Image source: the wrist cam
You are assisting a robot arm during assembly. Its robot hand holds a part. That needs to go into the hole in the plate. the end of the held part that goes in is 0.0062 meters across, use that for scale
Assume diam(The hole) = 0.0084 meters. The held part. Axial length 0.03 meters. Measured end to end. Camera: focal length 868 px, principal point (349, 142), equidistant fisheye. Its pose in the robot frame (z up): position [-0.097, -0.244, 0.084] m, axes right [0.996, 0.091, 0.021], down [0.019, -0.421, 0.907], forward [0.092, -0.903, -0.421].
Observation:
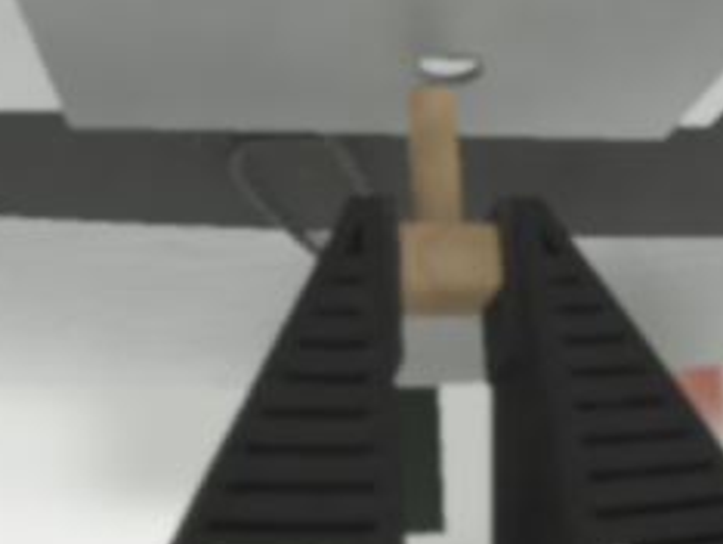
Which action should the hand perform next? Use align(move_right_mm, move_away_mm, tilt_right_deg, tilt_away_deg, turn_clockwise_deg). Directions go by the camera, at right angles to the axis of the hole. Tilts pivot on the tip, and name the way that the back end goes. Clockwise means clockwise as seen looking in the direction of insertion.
align(3.2, -1.0, 0, 4, 0)
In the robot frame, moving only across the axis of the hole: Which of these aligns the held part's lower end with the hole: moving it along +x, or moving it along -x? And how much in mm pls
+x, 3 mm
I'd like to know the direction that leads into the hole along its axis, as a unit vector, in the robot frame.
[0.00, 0.00, -1.00]
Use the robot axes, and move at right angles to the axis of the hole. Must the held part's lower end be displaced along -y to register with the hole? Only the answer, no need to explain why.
No
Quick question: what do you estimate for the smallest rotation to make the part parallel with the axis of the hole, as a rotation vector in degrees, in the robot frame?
[4, 1, 0]
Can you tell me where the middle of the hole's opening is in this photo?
(450, 70)
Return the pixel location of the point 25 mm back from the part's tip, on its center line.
(441, 265)
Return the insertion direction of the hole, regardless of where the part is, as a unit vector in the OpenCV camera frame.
[-0.02, -0.91, 0.42]
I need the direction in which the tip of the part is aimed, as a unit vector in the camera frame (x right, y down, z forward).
[-0.02, -0.87, 0.48]
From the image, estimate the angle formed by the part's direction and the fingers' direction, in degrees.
0°
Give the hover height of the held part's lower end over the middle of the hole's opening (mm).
3 mm
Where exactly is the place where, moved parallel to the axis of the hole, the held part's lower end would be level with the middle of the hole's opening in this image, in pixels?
(427, 75)
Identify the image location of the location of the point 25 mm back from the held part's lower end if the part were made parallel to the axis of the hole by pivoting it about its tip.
(440, 270)
